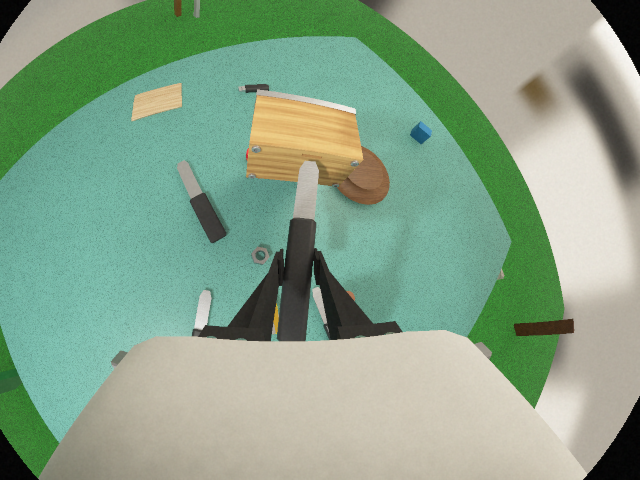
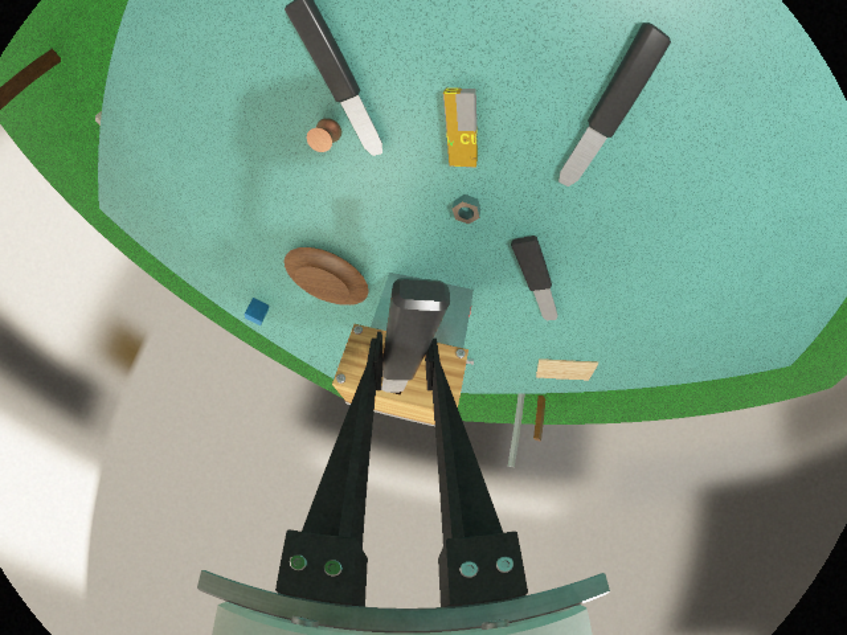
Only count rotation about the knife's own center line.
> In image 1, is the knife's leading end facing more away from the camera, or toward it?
away
